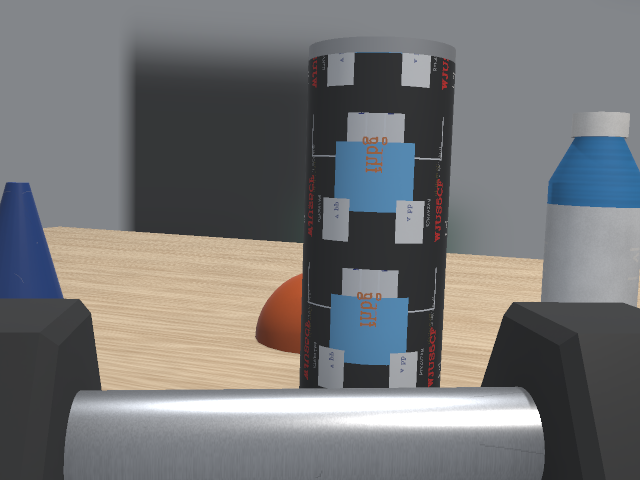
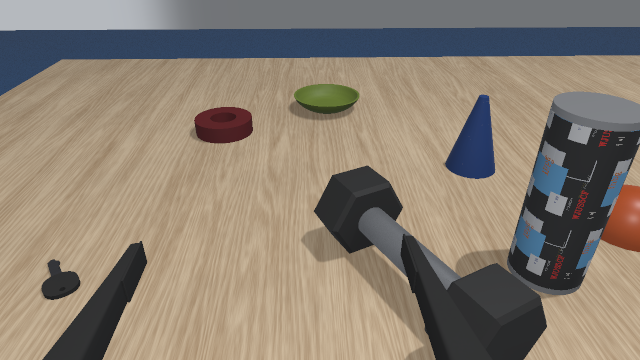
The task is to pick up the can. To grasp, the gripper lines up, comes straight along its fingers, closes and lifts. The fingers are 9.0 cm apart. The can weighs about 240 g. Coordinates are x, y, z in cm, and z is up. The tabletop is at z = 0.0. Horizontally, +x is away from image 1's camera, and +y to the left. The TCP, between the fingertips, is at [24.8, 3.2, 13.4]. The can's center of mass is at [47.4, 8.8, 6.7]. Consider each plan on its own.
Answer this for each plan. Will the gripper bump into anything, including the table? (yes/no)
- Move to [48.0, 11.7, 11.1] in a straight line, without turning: yes
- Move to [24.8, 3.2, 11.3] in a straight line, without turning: no
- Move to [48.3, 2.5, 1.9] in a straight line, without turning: yes
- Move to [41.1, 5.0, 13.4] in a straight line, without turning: no
